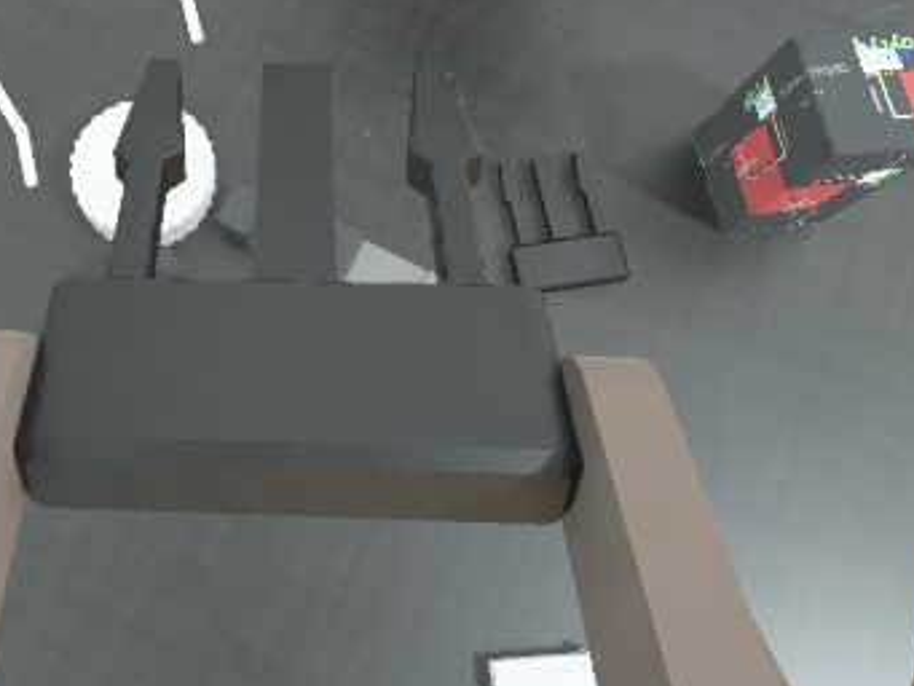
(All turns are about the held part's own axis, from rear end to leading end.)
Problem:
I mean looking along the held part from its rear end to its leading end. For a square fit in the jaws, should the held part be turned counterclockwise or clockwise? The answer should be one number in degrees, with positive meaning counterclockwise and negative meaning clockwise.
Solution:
-2
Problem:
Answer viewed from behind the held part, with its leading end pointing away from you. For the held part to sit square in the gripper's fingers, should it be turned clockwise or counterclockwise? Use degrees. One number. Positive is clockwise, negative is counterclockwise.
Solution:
2
